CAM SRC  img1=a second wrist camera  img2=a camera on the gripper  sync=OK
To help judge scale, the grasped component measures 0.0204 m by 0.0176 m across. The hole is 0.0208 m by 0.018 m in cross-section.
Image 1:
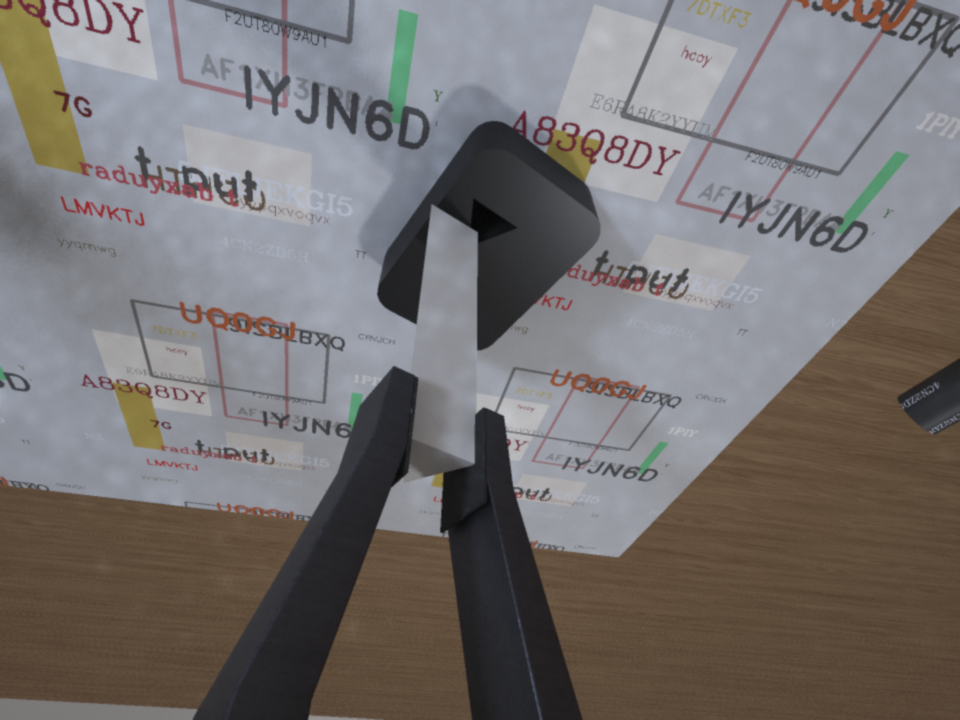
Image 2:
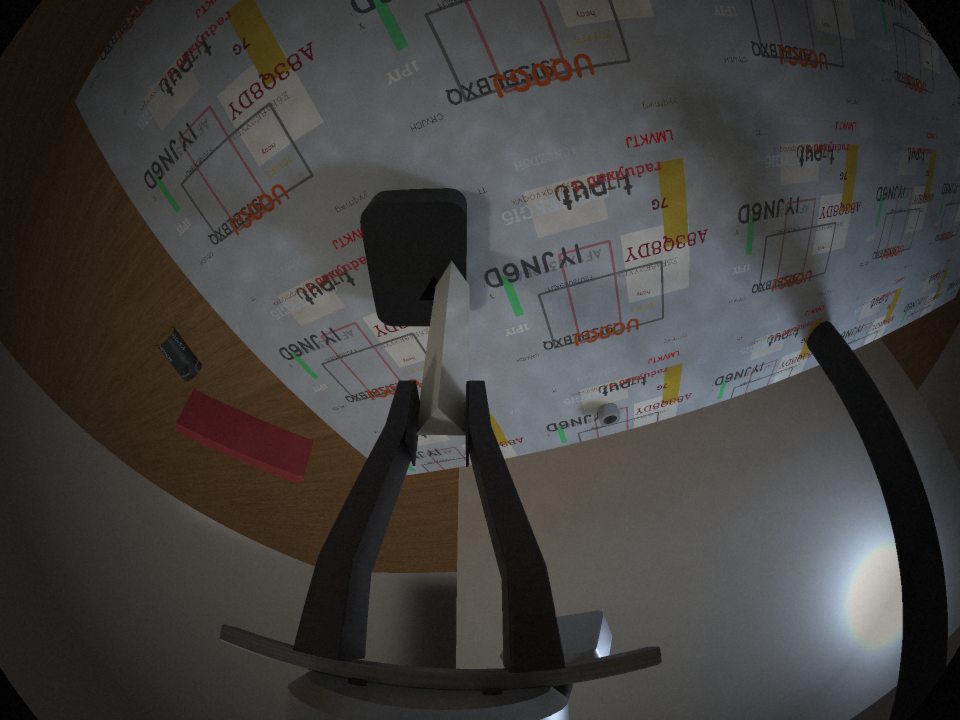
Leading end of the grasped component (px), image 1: (446, 229)
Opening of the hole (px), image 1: (486, 225)
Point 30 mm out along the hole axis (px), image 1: (487, 272)
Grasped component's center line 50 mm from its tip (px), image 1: (439, 316)
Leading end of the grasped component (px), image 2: (452, 277)
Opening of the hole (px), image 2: (434, 292)
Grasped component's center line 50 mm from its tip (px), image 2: (447, 332)
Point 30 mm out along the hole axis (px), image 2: (430, 323)
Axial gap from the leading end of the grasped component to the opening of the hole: 0.2 mm
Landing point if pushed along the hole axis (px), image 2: (452, 277)
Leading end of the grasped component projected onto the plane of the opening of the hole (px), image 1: (446, 229)

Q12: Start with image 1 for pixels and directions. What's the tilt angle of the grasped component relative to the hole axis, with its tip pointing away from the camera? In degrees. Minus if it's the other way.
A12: 0

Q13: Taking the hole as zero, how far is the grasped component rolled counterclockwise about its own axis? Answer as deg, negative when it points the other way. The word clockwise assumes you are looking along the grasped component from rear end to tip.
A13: +1

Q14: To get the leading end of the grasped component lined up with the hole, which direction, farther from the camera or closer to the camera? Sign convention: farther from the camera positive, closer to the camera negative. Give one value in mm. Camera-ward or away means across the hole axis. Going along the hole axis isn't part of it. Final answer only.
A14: -2.7

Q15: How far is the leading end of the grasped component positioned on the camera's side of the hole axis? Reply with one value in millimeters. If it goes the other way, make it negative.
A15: -2.7

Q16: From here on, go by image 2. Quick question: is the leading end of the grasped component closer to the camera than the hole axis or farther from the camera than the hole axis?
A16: Closer
